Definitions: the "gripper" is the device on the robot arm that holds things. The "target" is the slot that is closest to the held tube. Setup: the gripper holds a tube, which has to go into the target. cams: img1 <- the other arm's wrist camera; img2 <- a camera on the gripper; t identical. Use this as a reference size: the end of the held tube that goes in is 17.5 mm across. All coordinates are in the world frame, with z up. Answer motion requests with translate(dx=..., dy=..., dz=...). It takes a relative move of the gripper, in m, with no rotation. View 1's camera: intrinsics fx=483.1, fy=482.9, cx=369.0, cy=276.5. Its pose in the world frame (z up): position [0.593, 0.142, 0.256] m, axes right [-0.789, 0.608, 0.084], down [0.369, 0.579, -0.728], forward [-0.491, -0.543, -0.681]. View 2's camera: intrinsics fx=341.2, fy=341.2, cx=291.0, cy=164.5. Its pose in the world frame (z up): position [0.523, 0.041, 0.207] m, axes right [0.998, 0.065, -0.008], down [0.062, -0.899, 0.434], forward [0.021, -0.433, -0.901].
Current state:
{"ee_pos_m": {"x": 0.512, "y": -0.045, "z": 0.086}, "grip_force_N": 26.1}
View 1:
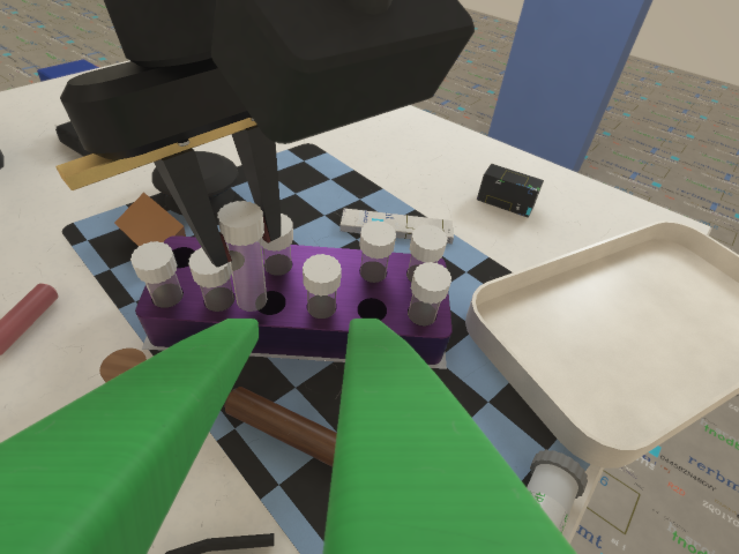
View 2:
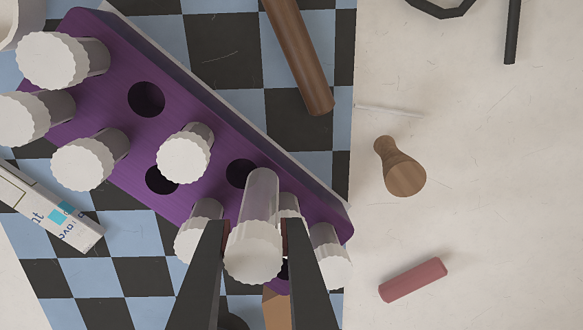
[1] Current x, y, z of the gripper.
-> {"x": 0.512, "y": -0.045, "z": 0.086}

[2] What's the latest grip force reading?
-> 26.1 N

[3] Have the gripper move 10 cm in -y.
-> translate(dx=0.000, dy=-0.100, dz=0.000)

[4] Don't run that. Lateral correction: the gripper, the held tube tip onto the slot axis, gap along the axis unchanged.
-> translate(dx=-0.012, dy=0.000, dz=0.001)
